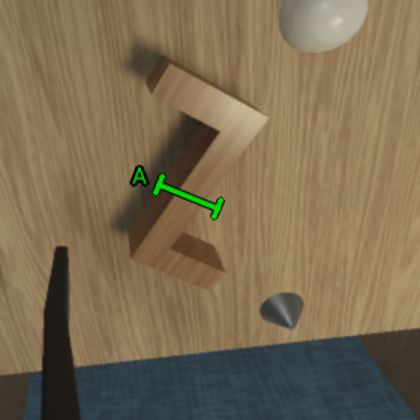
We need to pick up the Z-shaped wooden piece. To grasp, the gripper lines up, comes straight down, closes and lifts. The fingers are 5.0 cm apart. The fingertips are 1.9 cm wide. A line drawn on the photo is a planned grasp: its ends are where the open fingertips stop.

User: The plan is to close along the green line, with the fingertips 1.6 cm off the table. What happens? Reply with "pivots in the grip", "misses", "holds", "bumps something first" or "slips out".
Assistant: holds
